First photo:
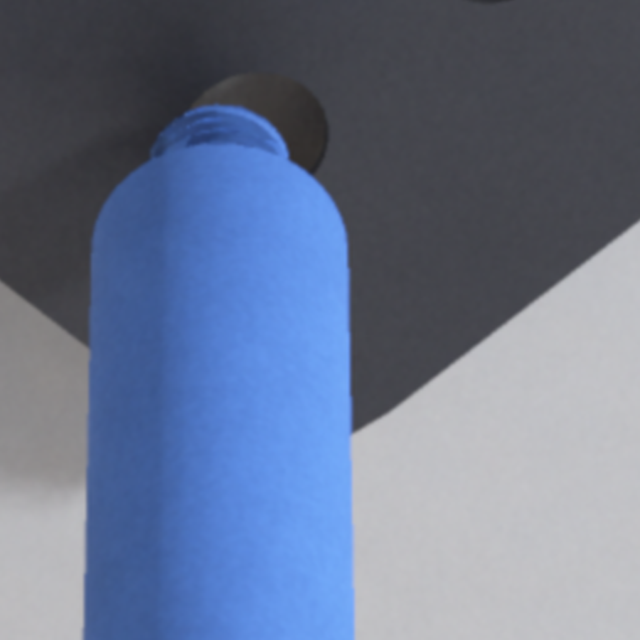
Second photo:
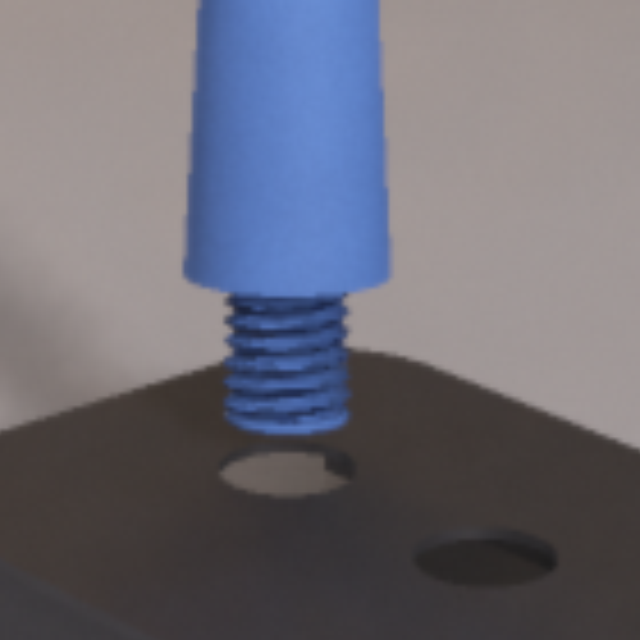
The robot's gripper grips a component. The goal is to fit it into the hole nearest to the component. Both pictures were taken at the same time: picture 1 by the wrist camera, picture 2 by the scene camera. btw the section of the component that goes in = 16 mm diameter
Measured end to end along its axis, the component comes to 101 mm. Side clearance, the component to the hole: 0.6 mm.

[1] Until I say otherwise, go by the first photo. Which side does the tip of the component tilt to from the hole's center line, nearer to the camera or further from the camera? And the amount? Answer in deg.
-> 2.3° further

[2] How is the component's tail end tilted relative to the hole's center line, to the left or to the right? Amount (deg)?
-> 7.7° left

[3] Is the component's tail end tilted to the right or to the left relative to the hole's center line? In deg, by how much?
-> 7.7° left

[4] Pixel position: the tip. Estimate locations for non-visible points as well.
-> (219, 165)

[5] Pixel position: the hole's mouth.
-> (253, 141)

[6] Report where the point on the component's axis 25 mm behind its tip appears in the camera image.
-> (219, 293)

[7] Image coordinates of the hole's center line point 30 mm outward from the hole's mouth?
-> (301, 290)

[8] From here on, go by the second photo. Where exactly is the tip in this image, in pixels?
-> (286, 420)

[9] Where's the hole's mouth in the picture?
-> (287, 467)

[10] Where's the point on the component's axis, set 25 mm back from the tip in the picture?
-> (287, 221)

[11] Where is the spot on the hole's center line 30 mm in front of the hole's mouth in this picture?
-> (287, 237)

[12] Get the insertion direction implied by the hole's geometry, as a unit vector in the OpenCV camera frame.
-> [0.00, 0.98, 0.21]

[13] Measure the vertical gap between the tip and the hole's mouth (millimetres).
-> 4.4

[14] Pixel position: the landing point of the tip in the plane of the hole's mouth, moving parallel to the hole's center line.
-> (286, 453)

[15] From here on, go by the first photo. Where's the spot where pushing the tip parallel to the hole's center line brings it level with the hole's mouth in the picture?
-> (214, 146)
